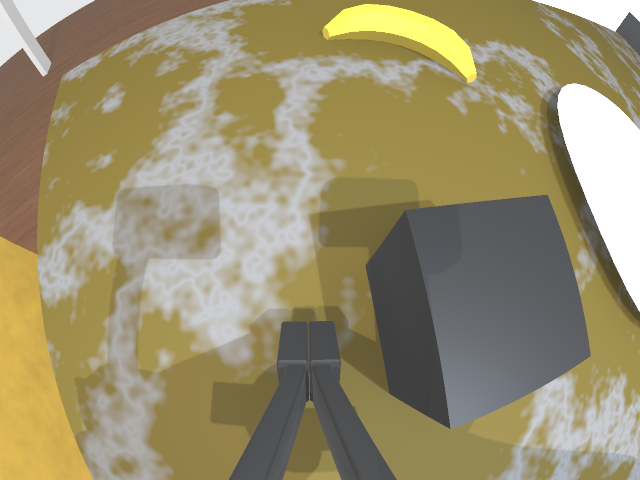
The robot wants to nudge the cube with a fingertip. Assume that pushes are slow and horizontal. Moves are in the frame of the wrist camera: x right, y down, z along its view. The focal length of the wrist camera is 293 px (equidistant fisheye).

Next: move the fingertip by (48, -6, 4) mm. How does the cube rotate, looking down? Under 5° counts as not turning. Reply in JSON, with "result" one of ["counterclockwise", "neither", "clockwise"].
{"result": "neither"}

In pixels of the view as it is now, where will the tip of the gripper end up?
(425, 321)

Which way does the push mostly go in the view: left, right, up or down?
right

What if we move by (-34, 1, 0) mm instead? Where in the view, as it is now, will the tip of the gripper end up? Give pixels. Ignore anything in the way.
(224, 340)
